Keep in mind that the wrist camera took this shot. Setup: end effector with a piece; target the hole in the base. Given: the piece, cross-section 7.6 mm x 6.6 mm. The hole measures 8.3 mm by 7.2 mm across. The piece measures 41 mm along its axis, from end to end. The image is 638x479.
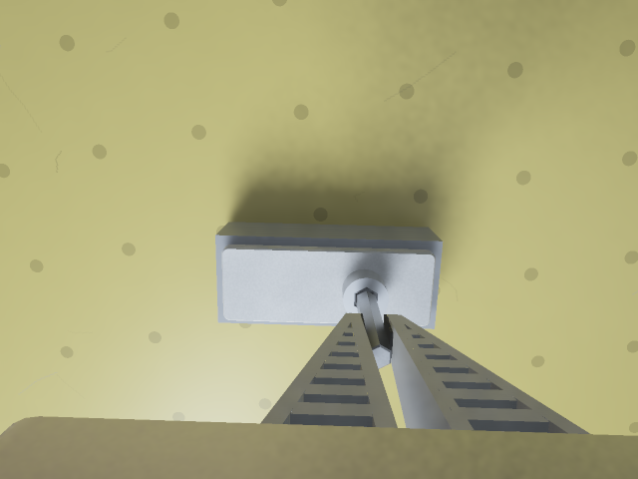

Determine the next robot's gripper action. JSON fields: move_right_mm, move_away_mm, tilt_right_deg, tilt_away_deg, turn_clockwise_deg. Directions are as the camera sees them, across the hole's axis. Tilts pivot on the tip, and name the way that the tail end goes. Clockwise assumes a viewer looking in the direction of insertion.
{"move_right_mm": 0.1, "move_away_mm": 0.0, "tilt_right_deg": 0, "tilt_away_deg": 0, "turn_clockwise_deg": 0}

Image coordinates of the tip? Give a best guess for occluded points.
(365, 299)

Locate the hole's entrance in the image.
(365, 299)

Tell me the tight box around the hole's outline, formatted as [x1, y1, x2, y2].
[355, 289, 376, 309]

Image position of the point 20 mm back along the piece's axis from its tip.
(371, 323)

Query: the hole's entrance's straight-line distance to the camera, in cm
16.4 cm

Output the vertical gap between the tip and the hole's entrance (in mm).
0.2

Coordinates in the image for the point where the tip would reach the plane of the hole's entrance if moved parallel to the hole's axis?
(365, 299)

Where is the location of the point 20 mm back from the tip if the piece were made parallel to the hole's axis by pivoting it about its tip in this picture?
(371, 323)
